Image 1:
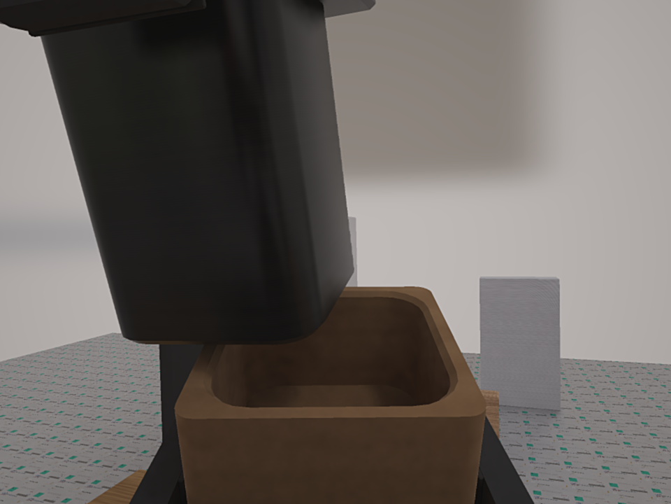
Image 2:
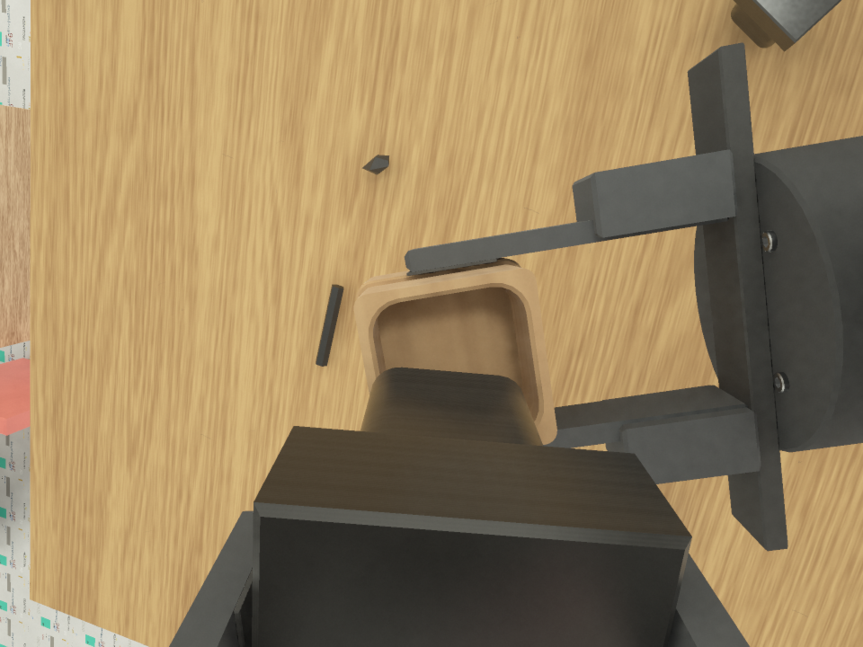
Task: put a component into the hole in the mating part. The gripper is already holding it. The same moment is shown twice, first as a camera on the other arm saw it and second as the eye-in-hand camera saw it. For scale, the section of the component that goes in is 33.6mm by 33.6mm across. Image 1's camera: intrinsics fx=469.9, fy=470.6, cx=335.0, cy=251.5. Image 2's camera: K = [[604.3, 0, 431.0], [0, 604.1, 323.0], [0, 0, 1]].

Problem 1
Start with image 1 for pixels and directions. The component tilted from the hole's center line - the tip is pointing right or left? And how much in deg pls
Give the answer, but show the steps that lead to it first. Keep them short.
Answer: Tip at (250, 302)
30 mm back along its center line: (217, 127)
If it were straight, that would be at (238, 126)
The difference has a component of 22.2 px left
At about 6.48 px/mm, that's 22.2 / 6.48 = 3.4 mm
Its back end leans asin(3.4 / 30) = 7° that way, so its tip points right
=> Right, 7°

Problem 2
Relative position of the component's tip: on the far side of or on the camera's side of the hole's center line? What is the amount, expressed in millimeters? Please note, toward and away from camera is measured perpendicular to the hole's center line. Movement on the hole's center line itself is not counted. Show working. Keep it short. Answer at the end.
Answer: Image 1: tip at (250, 302), hole at (330, 336)
Image 2: tip at (443, 440), hole at (457, 371)
Let g be the gap along the axis, d the offset away from image 1's camera, and s the offset to the right in image 1
s ≈ -13.6 mm
In image 1 it looks 6.0 mm out along the axis: 0.87 g + 0.49 d + 0.05 s = 6.0
In image 2 it looks -8.3 mm across the axis (right is positive): -1.0 d + 0.09 s = -8.3
Solving: g = 3.7 mm, d = 7.1 mm
=> Far side, 7.1 mm

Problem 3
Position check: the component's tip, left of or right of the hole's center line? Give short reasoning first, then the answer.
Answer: Tip at (250, 302), hole at (330, 336)
Gap along the axis ≈ 3.6 mm
Pushed straight in, it lands at (251, 320)
Its miss has a component of 78.6 px left
Scale that way ≈ 5.79 px/mm
Offset = 78.6 / 5.79 = 13.6 mm
=> Left

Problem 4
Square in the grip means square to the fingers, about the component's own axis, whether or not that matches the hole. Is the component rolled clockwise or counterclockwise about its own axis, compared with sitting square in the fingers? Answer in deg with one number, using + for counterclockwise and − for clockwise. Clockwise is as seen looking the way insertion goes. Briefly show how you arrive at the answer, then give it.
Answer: Across its tip, its midline runs from (173, 303) to (335, 300)
Square in the fingers, that would run from (167, 308) to (337, 295)
So it's rolled about 7° clockwise
=> -7

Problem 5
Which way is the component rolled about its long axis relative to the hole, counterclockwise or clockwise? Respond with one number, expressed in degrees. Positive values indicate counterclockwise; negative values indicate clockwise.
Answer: -14

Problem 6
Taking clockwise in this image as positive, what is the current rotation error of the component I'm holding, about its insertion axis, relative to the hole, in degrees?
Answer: +14°

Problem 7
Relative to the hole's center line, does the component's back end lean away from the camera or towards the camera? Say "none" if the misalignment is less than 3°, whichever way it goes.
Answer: Away

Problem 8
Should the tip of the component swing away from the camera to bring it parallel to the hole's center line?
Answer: Yes
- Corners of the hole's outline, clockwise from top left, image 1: (244, 293), (416, 292), (462, 401), (198, 403)
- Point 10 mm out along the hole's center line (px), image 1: (330, 281)
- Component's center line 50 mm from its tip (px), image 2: (449, 595)
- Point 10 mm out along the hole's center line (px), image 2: (461, 381)
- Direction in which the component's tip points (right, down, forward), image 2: [0.00, -0.26, 0.97]
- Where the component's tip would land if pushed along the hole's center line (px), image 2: (442, 434)
